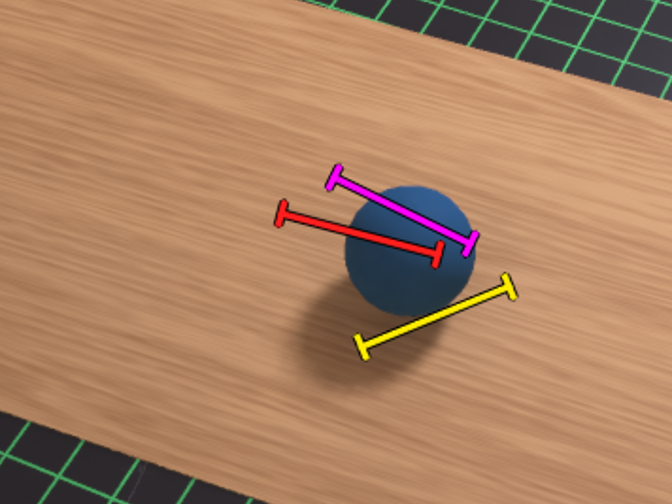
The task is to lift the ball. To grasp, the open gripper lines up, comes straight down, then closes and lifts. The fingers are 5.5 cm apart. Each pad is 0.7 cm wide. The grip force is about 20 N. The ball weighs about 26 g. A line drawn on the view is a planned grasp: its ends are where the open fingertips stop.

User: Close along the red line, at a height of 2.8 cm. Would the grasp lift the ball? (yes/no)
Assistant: no
